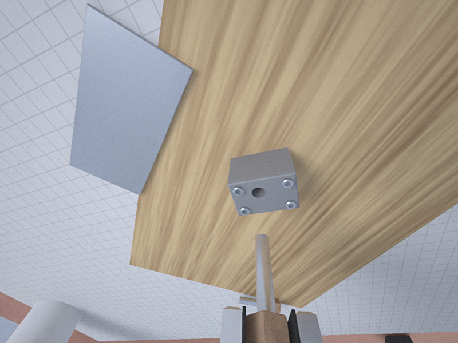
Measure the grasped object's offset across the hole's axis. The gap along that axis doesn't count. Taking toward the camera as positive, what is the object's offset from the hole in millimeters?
-19.0 mm
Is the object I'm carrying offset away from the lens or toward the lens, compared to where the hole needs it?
It's offset away from the lens.
